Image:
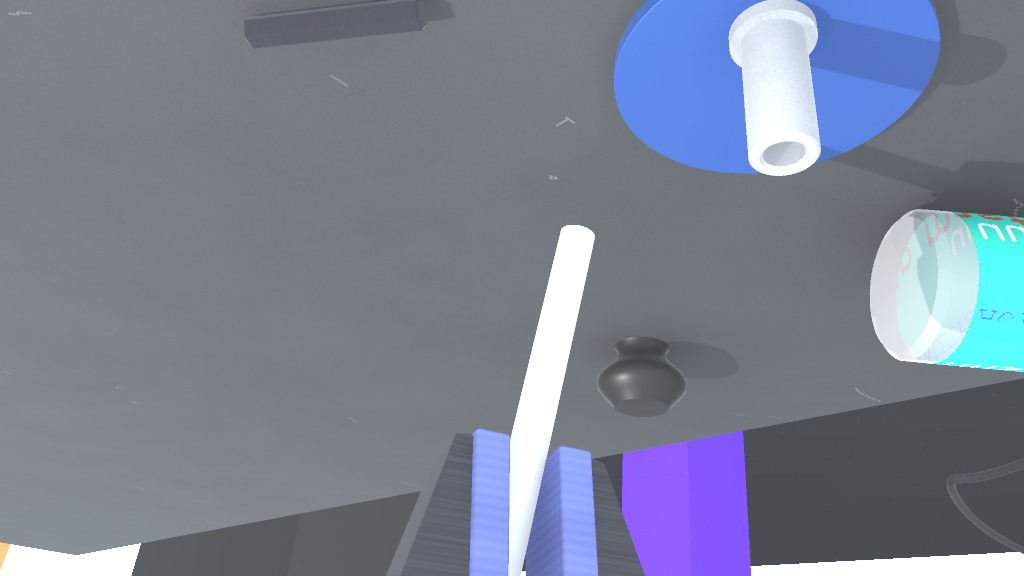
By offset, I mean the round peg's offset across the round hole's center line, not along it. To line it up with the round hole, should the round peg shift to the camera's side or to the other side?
the camera's side

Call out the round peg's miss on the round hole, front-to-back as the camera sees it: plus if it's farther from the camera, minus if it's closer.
+14 mm

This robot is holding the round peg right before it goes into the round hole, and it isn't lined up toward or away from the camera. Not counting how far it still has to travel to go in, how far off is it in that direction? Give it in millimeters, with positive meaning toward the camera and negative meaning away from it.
-14 mm

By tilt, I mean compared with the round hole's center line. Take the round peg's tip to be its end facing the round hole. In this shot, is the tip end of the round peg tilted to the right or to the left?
It's tilted to the right.

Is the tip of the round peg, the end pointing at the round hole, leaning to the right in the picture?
Yes

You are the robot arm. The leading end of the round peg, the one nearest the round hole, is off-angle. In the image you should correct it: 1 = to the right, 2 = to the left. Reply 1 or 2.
2

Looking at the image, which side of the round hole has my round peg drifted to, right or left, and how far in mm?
Left, 37 mm

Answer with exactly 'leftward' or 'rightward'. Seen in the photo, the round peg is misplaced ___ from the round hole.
leftward
